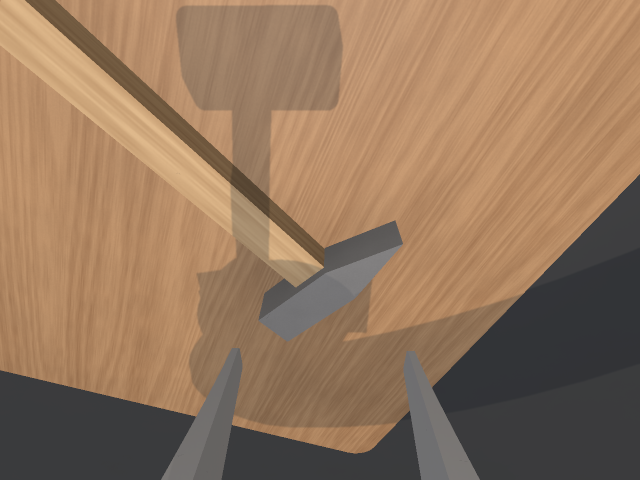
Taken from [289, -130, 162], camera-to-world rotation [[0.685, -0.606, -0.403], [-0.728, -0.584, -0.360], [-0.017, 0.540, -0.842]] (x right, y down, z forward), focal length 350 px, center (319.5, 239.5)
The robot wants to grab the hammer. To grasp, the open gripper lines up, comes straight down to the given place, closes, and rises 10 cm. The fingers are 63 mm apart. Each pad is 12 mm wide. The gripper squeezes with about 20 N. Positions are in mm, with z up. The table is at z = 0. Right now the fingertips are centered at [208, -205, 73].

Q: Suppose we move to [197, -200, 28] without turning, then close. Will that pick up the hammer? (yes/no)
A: no

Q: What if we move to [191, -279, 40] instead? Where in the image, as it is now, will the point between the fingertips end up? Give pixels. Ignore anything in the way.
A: [398, 384]

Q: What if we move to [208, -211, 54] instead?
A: [332, 327]

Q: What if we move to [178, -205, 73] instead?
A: [274, 391]
